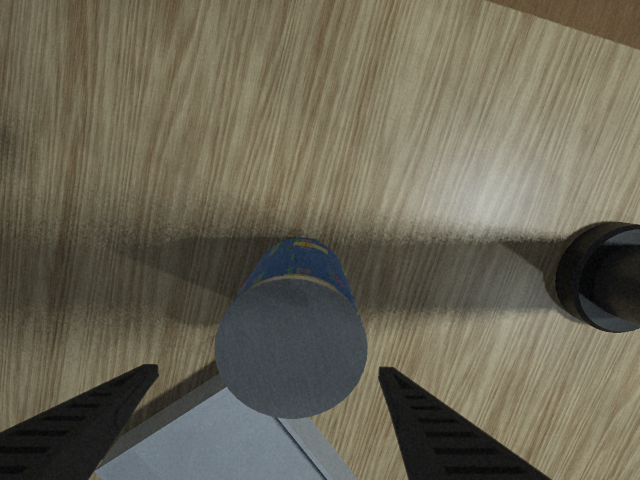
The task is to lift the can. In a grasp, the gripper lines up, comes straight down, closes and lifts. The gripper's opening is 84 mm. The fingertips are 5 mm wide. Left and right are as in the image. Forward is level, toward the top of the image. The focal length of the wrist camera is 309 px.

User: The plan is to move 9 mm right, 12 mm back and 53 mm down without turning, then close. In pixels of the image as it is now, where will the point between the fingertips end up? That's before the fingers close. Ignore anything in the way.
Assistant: (298, 332)

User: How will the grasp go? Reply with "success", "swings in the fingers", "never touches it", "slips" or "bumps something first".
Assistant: success

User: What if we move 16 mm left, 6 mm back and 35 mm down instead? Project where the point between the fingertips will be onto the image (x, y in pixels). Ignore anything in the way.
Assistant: (247, 339)

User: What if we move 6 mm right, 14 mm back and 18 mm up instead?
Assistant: (282, 441)

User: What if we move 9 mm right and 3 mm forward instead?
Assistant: (294, 363)

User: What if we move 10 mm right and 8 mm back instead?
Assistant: (295, 390)

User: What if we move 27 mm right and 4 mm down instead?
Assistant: (339, 364)

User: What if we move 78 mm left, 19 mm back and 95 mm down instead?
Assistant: (176, 315)

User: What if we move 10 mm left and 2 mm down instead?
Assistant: (245, 368)

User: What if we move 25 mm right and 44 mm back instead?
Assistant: (333, 467)
